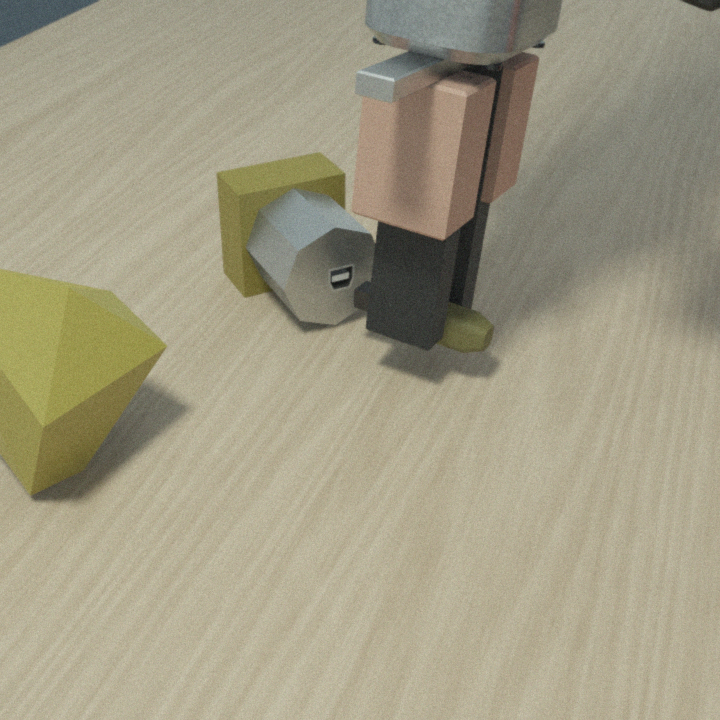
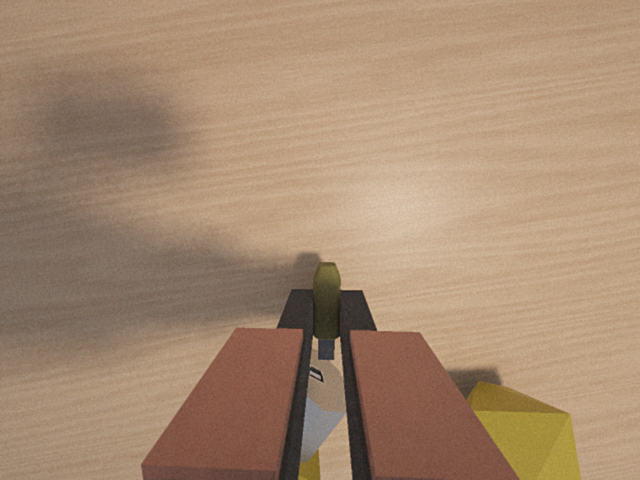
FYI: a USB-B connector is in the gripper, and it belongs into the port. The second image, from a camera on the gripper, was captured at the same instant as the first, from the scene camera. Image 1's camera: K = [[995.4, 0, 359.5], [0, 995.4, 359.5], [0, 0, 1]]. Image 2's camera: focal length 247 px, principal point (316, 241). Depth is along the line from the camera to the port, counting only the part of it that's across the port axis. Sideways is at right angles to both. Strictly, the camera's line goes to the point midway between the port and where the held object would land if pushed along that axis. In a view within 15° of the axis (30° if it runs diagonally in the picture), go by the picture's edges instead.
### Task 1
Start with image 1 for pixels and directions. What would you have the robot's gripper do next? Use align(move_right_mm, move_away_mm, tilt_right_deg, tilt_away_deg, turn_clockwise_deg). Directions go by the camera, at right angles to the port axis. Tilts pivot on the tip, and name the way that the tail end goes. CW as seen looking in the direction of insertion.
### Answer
align(-0.3, -1.3, -24, -24, -7)
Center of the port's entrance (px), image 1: (341, 278)
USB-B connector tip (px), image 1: (358, 294)
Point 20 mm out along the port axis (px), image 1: (369, 306)
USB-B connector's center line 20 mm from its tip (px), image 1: (412, 312)
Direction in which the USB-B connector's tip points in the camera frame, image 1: [-0.88, -0.32, 0.36]
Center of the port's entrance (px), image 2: (316, 373)
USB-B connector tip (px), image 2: (326, 355)
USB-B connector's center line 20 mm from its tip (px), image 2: (326, 317)
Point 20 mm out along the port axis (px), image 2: (338, 343)
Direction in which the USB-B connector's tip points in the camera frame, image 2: [0.00, 0.98, 0.18]
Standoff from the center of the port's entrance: 11 mm
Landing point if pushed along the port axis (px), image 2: (314, 371)
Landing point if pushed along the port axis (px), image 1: (344, 279)
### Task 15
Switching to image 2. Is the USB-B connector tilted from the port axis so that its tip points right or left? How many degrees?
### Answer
30° right
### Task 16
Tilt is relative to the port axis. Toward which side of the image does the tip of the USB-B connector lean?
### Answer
Right
